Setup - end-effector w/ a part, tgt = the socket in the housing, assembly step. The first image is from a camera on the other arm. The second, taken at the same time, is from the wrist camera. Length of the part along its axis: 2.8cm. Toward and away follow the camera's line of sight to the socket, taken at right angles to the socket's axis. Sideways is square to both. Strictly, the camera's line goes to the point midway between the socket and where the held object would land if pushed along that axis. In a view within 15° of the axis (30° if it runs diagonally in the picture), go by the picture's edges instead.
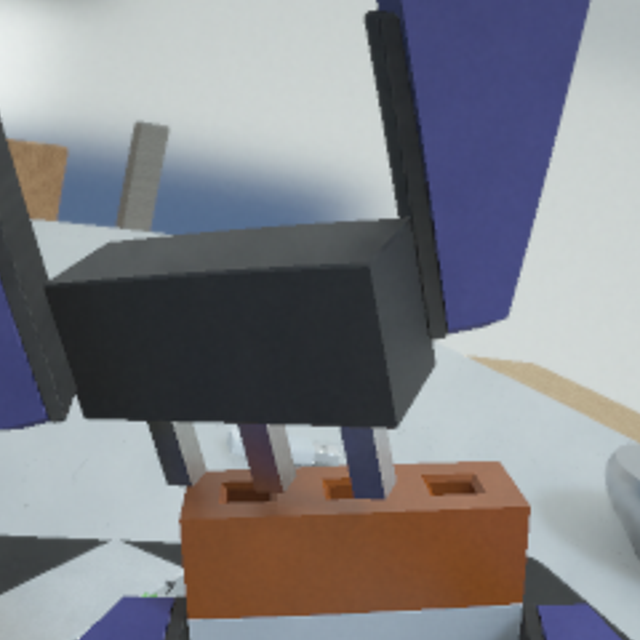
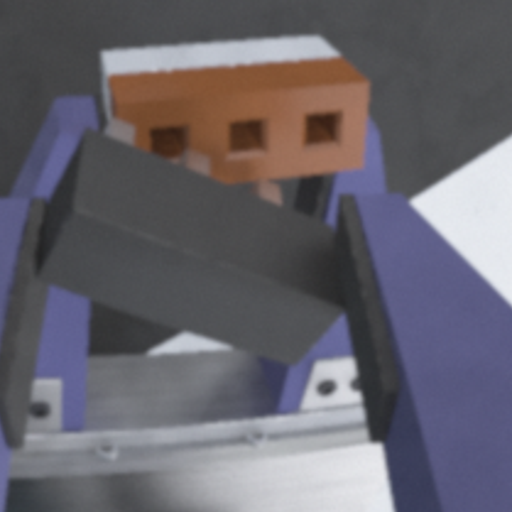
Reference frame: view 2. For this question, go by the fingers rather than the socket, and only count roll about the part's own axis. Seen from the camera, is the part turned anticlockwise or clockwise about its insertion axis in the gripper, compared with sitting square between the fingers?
Clockwise
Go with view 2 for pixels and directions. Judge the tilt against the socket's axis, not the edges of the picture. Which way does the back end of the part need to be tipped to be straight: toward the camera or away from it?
The back end needs to be tipped toward the camera.
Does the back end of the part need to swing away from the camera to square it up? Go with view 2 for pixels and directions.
No
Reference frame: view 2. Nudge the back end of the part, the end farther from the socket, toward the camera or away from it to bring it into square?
Toward the camera
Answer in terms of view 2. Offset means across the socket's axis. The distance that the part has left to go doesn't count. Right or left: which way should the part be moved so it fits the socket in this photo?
right
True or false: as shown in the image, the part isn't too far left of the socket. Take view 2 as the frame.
False
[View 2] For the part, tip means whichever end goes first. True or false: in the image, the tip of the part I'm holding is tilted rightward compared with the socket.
True
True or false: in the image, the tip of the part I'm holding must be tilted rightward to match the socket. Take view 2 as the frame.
False
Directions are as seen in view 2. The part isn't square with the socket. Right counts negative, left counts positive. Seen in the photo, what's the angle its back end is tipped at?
14°
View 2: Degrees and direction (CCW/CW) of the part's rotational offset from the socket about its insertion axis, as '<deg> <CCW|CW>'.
27 CW
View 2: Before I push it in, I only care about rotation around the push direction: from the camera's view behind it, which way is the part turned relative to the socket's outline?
Clockwise
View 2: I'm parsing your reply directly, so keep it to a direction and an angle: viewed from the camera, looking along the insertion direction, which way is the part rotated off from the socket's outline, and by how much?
clockwise 27°
